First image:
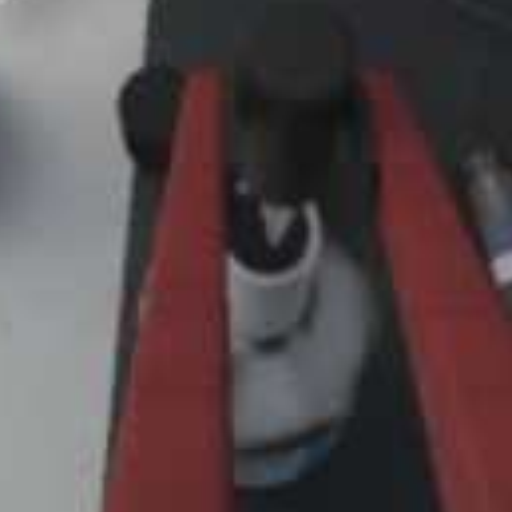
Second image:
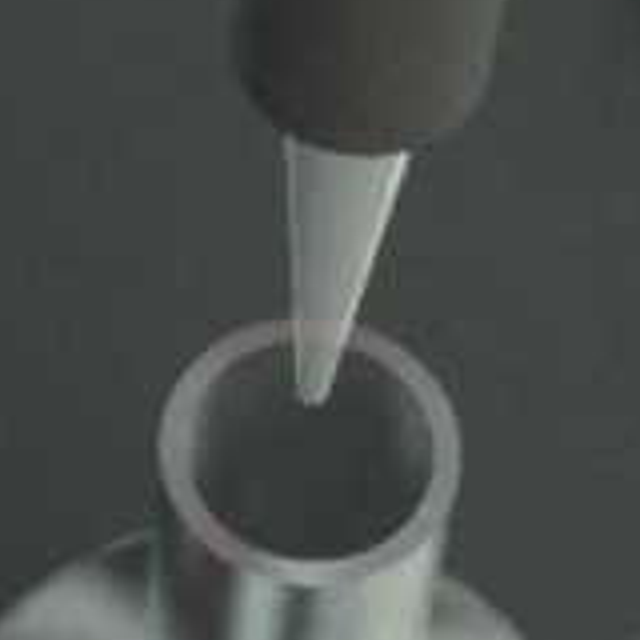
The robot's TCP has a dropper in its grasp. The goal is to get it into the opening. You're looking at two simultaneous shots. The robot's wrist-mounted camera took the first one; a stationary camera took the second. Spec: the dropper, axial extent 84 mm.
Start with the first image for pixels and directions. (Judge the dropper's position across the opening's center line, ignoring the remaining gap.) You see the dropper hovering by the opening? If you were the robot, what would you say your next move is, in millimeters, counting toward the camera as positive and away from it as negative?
-3 mm

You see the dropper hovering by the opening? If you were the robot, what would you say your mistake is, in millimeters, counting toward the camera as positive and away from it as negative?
+3 mm

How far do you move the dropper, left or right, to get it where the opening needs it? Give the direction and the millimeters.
2 mm left

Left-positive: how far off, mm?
-2 mm

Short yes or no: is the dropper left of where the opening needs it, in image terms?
No
